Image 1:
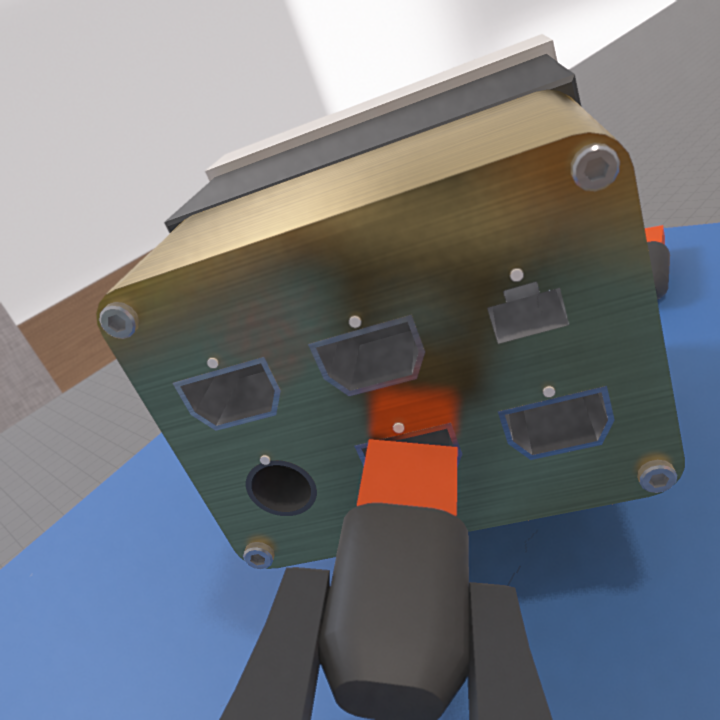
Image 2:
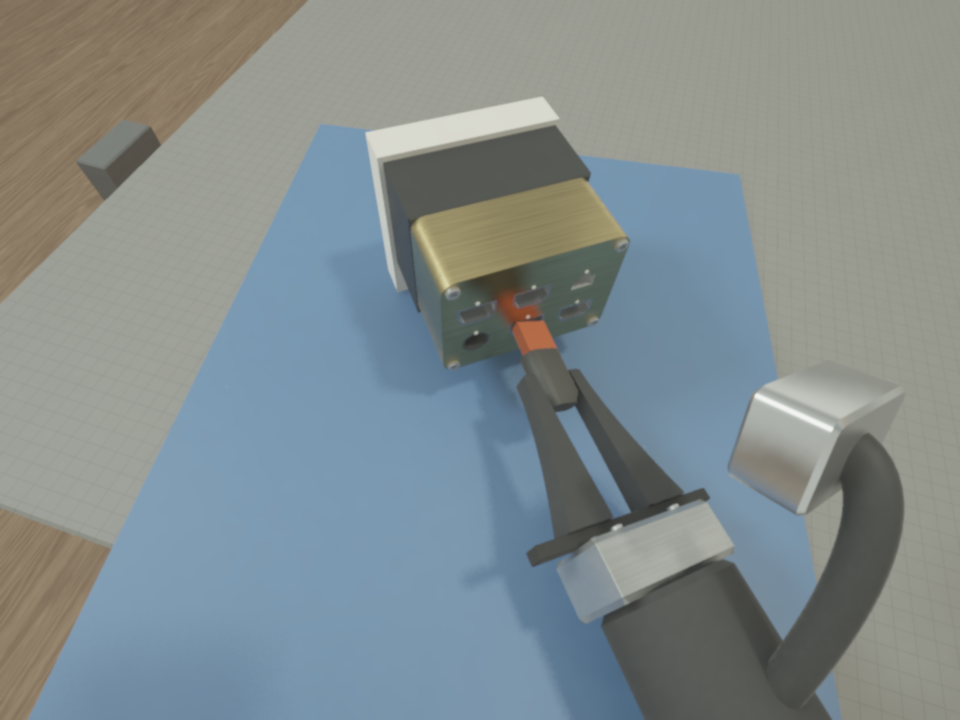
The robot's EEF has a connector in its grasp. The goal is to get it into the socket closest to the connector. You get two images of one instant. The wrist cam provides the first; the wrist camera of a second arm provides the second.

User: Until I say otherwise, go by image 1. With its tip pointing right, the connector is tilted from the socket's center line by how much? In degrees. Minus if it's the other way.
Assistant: 1

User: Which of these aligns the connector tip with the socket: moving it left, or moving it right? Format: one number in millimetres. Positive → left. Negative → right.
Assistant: 0.0

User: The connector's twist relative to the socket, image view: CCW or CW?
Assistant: CW

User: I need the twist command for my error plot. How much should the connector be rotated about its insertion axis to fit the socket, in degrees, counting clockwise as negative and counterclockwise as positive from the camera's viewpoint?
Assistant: 21°

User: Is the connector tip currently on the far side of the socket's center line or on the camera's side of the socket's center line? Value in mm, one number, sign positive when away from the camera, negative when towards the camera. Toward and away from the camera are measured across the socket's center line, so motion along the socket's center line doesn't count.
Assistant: 0.2

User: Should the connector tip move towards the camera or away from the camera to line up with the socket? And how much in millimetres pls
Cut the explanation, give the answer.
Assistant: Towards, 0.2 mm

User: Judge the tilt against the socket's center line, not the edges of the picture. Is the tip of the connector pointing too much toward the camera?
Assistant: Yes

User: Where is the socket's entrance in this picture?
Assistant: [411, 459]

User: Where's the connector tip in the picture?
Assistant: [411, 461]

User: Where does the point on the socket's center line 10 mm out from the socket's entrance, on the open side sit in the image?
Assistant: [409, 493]

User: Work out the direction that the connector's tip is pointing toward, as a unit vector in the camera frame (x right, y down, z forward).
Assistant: [0.13, -0.54, 0.83]

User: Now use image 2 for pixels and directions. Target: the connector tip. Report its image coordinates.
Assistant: [526, 326]

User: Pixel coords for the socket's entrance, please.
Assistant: [526, 325]

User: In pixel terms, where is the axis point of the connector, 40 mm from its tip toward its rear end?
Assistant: [555, 392]

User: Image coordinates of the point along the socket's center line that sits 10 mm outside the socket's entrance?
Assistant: [533, 340]

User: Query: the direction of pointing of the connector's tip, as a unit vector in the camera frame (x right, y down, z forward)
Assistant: [-0.33, -0.83, 0.45]

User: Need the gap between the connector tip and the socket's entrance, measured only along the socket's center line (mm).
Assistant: 0.5 mm

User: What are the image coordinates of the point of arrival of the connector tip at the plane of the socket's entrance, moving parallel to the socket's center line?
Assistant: [525, 326]

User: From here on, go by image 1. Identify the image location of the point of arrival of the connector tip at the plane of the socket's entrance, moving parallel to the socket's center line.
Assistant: [411, 460]
